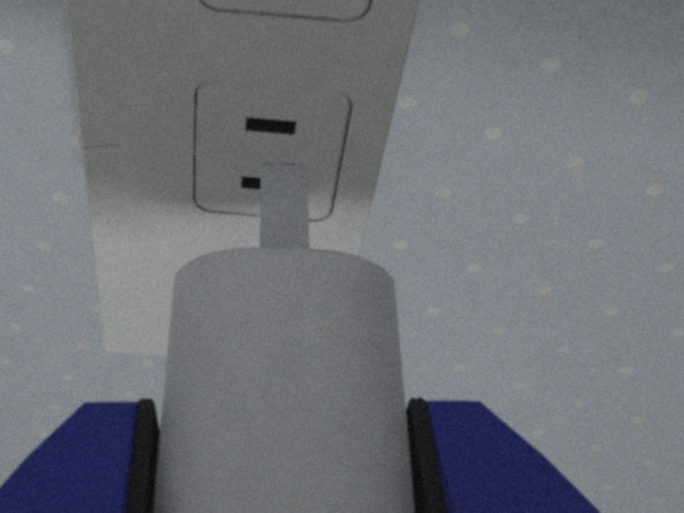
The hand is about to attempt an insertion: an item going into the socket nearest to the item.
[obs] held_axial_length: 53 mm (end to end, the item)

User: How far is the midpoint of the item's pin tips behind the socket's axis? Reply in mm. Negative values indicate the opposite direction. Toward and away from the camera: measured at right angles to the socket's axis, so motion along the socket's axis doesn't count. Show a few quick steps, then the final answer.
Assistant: Tip at (282,186), socket at (267,156)
Gap along the axis ≈ 9.2 mm
Pushed straight in, it lands at (284,142)
Its miss has a component of 14.5 px toward the viewer
Scale that way ≈ 4.67 px/mm
Offset = 14.5 / 4.67 = 3.1 mm
Final answer: -3.1
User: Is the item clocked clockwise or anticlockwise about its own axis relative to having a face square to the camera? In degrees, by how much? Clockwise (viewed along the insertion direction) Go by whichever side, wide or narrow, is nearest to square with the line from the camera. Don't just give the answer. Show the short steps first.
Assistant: Across its tip, its midline runs from (260,186) to (304,187)
Square to the camera, that would run from (260,186) to (304,186)
So it's rolled about 2° clockwise
Final answer: 2° clockwise
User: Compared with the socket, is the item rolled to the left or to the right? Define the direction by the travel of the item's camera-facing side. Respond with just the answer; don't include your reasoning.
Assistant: left
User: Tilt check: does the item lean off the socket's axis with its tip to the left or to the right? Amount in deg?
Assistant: 2° left
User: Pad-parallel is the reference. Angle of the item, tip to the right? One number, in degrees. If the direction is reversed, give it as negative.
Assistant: 2
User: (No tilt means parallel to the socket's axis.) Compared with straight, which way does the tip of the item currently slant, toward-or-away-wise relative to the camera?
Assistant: Toward the camera
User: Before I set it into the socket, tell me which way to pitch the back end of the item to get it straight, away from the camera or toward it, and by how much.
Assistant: Toward the camera by 15°
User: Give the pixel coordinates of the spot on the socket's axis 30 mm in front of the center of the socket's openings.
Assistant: (256,324)
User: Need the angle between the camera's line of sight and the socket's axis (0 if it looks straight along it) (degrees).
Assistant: 45
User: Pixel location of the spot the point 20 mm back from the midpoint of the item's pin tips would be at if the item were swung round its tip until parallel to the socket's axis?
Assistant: (277,305)
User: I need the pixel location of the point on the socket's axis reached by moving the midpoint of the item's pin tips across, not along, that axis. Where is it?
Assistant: (264,200)
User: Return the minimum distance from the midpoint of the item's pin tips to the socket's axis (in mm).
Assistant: 4.0
